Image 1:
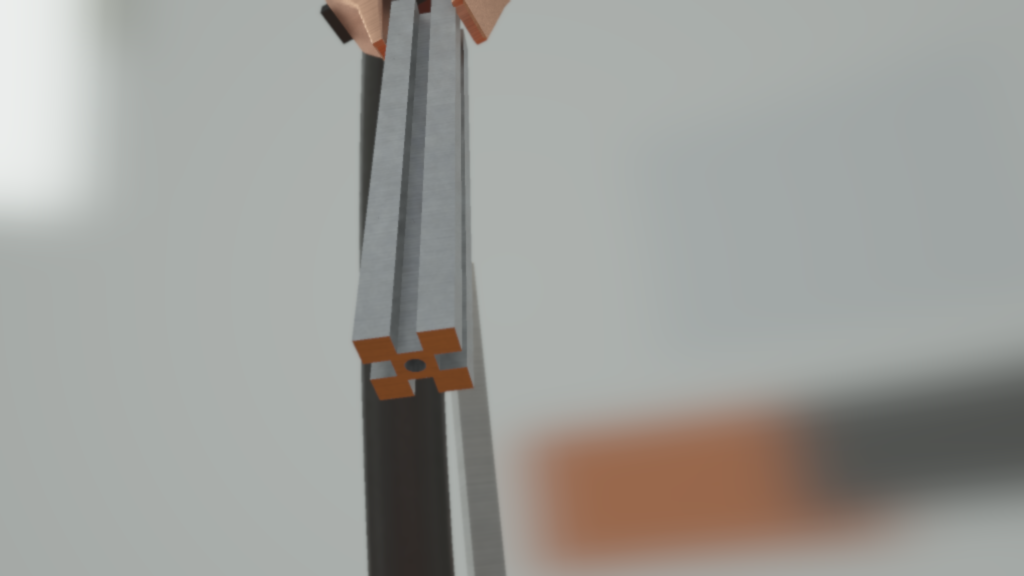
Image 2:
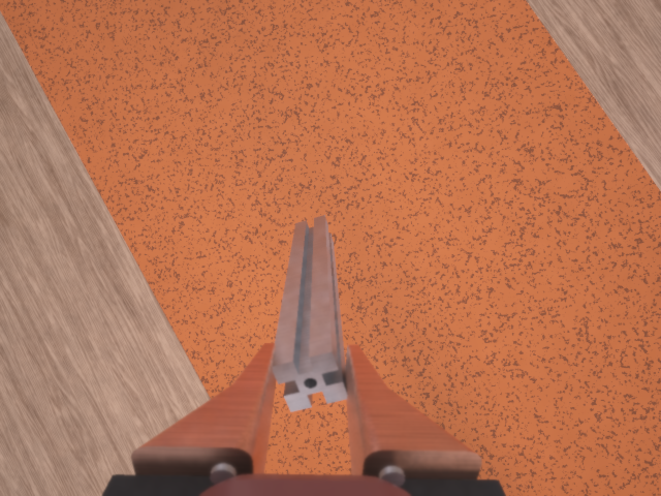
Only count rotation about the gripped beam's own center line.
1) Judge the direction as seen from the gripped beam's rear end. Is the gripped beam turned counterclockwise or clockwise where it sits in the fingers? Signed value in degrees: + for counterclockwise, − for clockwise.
+19
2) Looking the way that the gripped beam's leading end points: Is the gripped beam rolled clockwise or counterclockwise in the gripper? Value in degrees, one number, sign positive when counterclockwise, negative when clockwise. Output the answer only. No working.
+19
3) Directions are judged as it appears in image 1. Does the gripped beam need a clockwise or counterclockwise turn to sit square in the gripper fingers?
Counterclockwise
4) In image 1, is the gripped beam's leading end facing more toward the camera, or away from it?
Toward
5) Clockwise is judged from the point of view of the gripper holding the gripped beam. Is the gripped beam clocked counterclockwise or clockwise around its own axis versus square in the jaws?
Counterclockwise
